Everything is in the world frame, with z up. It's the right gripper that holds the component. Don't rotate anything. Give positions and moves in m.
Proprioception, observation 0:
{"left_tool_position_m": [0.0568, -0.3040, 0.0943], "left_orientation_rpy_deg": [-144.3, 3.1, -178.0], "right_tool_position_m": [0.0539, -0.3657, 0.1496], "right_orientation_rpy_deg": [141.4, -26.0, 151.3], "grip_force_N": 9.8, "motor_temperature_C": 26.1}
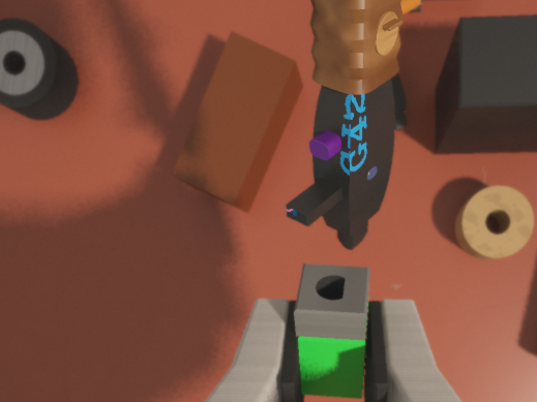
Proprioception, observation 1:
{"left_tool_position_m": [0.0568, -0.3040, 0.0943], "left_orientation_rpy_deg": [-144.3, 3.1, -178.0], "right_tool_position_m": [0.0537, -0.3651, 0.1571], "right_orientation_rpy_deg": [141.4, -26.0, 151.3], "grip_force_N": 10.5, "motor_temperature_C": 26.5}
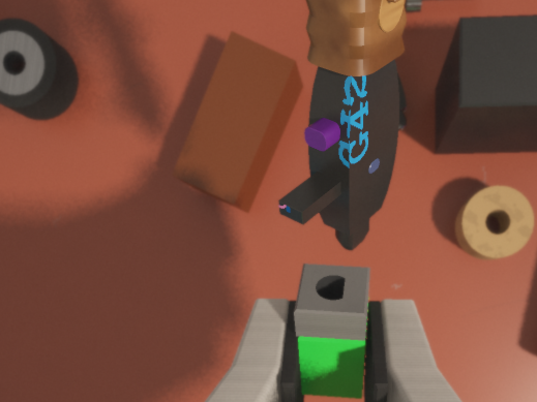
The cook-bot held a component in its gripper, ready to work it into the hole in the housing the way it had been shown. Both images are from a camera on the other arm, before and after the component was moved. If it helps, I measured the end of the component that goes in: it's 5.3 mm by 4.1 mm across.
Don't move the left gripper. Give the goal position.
[0.0568, -0.3040, 0.0943]
